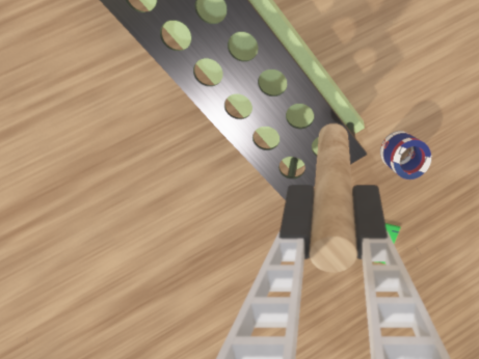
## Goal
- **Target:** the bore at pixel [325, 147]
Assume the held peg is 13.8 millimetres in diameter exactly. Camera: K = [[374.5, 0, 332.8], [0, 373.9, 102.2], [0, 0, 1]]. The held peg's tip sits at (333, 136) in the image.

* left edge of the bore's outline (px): (311, 147)
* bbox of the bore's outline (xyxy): [311, 135, 338, 159]
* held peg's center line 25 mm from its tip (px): (333, 165)
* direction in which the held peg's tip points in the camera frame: [0.00, -0.39, 0.92]
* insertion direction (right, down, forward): [0.00, -0.39, 0.92]
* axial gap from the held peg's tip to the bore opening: 13 mm
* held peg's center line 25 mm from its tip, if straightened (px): (333, 165)
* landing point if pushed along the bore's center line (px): (333, 124)
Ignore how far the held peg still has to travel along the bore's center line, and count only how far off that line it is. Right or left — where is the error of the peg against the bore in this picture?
Right
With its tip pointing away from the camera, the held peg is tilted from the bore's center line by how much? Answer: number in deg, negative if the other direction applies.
0.3
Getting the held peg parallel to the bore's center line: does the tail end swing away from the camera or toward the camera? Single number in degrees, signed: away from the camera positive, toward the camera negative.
0.3
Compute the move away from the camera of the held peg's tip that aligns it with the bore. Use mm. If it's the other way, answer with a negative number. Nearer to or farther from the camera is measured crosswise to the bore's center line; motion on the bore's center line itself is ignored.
13
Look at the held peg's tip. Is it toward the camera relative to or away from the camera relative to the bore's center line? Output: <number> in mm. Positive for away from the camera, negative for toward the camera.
-13
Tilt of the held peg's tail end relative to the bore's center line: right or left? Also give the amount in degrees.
left, 0.1 deg
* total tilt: 0.3 deg
